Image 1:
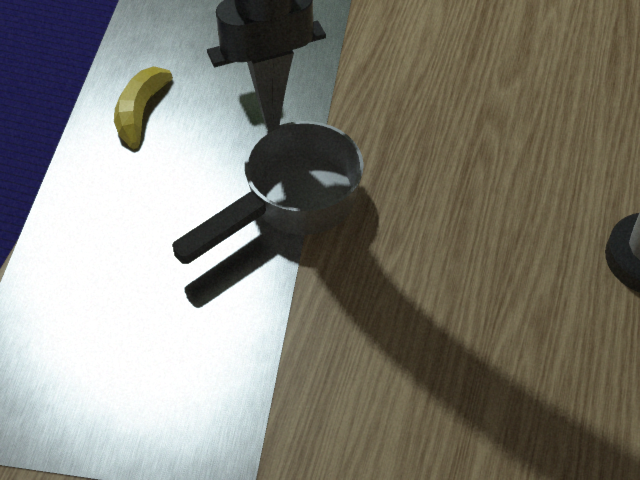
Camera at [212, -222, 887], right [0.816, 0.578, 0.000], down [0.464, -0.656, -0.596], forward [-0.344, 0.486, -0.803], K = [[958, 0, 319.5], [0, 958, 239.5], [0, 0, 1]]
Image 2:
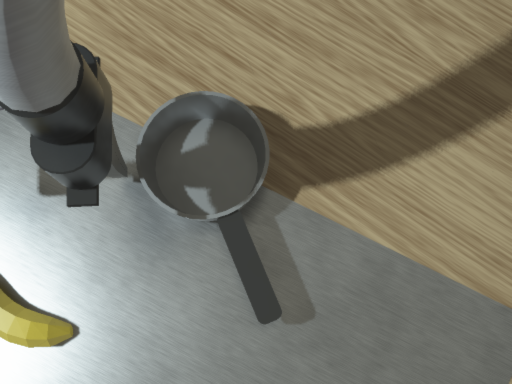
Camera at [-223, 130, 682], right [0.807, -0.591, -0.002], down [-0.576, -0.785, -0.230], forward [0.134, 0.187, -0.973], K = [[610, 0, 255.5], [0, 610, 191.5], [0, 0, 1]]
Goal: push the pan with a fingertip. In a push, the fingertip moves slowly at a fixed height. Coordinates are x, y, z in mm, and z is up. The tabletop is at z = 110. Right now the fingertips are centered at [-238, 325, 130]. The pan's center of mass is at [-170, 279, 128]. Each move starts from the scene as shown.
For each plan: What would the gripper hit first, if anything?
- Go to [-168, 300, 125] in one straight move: The pan
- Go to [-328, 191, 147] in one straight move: Nothing
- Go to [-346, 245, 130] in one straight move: Nothing
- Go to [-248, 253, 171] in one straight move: Nothing
